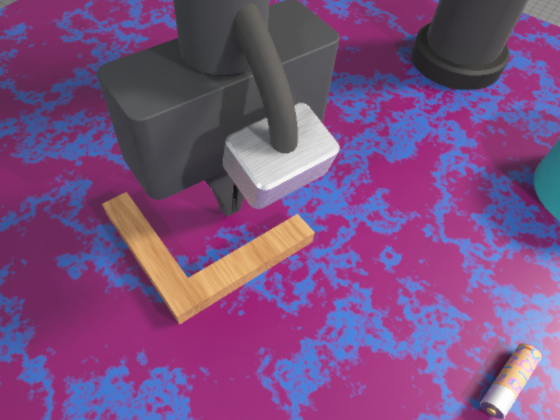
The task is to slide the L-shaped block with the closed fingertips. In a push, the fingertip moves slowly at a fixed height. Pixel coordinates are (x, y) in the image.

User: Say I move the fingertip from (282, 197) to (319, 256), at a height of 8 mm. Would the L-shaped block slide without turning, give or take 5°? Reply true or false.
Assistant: false
